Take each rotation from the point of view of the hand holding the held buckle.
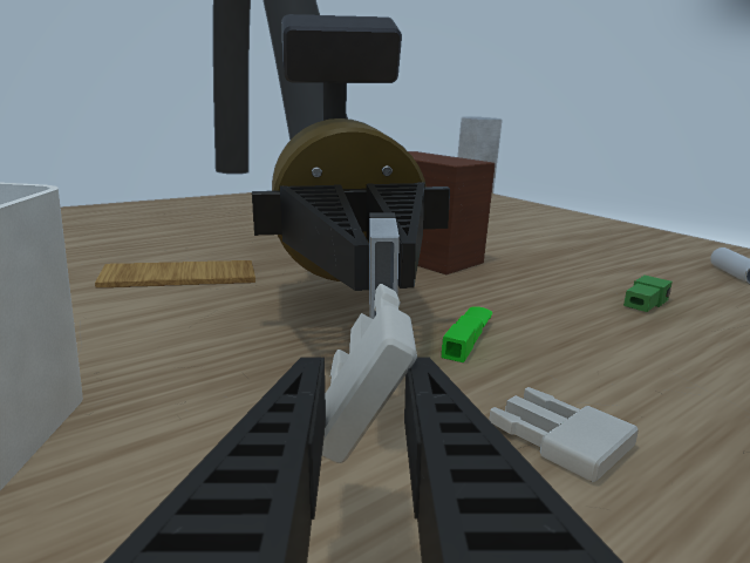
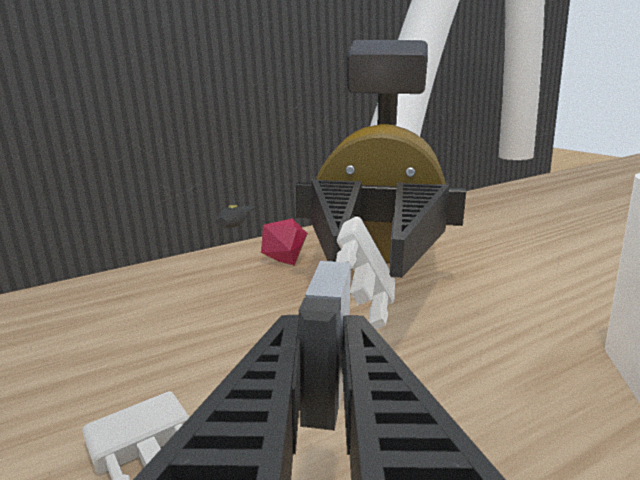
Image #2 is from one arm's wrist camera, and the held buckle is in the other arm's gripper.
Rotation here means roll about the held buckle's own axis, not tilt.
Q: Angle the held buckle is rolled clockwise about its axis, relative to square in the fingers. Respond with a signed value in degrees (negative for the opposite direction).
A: 30
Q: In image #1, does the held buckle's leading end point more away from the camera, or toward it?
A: away
